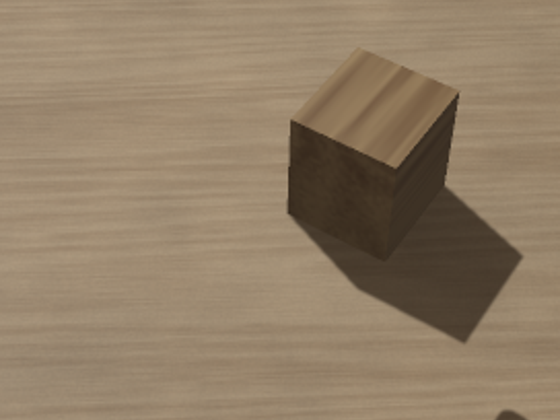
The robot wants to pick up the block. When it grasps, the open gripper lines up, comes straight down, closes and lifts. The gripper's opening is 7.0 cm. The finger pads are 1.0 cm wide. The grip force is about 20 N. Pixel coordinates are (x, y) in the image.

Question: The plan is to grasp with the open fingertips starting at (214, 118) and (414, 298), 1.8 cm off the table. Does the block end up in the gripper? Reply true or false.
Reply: false
